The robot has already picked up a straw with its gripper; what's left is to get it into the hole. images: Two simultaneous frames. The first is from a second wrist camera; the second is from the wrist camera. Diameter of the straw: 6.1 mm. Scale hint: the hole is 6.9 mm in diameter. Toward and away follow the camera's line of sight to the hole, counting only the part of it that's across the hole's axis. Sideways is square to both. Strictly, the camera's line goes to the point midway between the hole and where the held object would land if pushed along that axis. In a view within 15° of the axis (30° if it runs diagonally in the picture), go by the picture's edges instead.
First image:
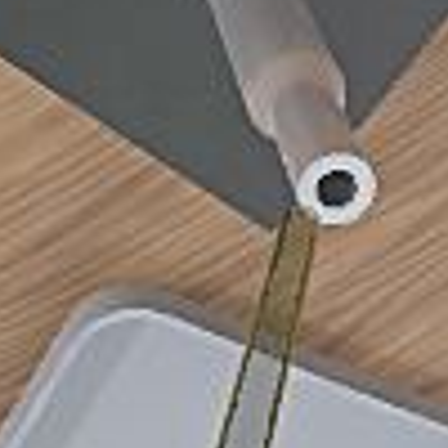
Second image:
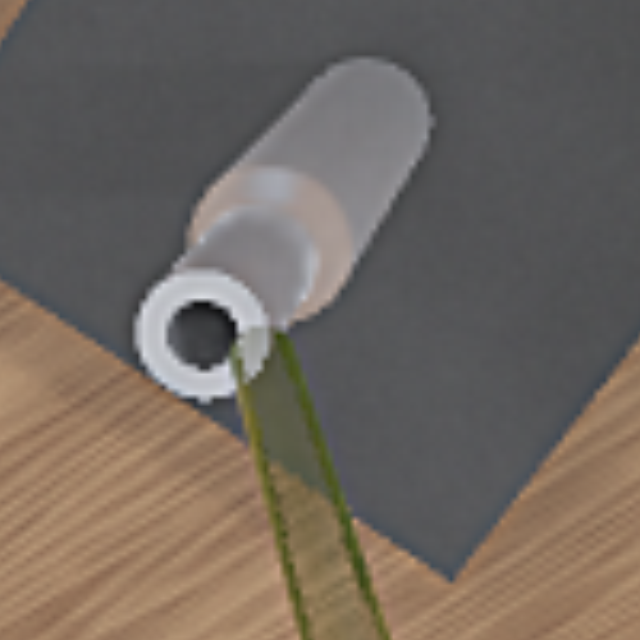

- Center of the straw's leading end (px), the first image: [301, 222]
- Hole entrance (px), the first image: [336, 189]
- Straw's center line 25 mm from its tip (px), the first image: [285, 284]
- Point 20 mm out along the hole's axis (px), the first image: [361, 245]
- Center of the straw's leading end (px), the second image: [262, 357]
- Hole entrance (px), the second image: [202, 335]
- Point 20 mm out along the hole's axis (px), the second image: [160, 392]
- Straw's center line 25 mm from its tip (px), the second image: [291, 458]
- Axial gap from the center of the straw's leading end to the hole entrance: 10.3 mm
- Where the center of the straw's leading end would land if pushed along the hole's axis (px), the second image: [279, 329]
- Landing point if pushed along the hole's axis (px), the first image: [290, 194]

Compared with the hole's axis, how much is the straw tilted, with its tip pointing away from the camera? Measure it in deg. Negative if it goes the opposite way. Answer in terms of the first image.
10.4

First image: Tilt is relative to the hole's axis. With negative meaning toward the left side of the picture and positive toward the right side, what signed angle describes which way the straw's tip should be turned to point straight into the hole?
-11.5°

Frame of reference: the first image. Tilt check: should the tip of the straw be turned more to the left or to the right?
left

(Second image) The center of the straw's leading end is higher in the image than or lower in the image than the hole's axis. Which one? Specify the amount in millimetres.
0.4 mm higher

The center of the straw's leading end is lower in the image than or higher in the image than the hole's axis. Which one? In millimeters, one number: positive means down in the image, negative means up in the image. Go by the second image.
-0.4
